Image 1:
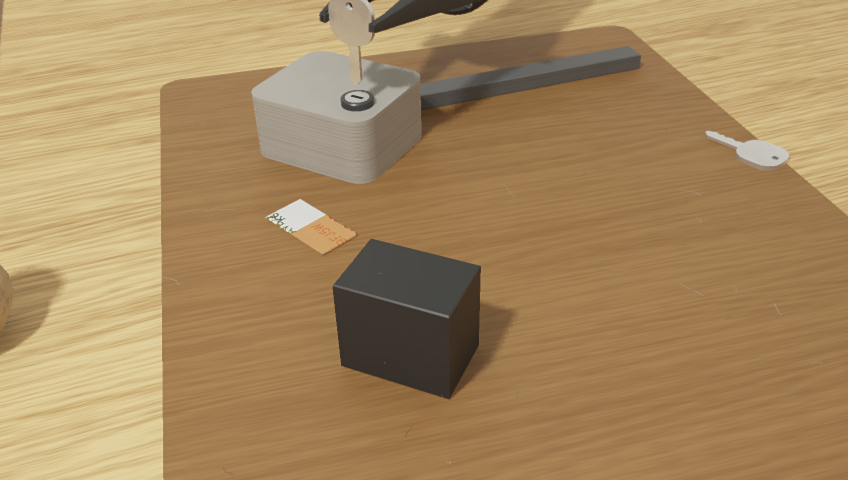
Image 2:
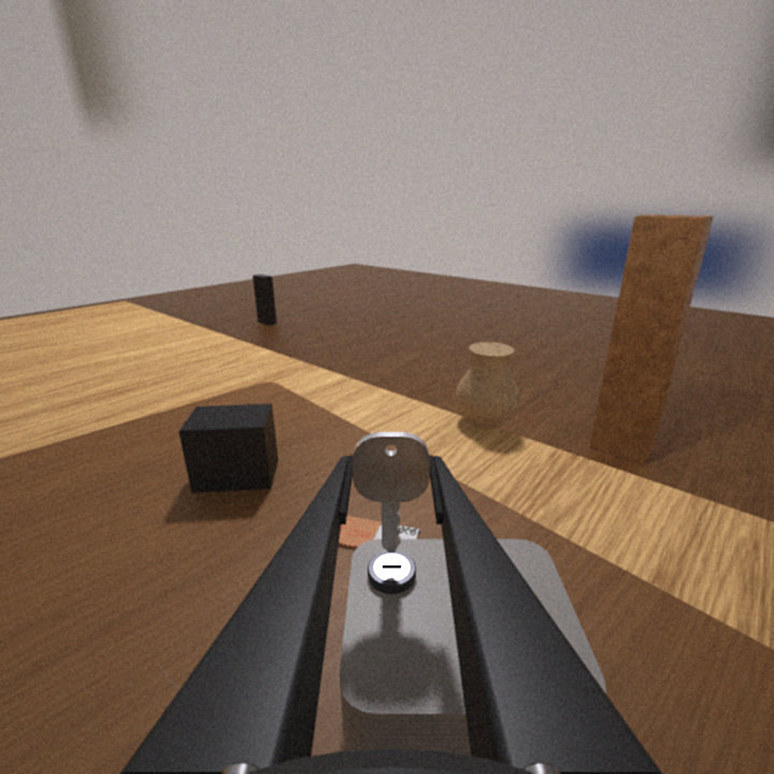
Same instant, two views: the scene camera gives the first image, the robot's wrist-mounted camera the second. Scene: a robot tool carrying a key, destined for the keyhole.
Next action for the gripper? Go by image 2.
It's lined up and straight, so guide it straight in.
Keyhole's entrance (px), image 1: [357, 97]
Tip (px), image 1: [356, 84]
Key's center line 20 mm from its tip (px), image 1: [353, 48]
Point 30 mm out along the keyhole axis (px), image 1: [353, 44]
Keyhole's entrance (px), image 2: [391, 566]
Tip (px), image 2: [391, 551]
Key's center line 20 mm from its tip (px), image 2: [391, 506]
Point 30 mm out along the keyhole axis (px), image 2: [391, 500]
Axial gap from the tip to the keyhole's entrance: 7.5 mm
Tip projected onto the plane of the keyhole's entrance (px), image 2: [391, 566]
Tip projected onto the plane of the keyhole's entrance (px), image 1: [357, 97]
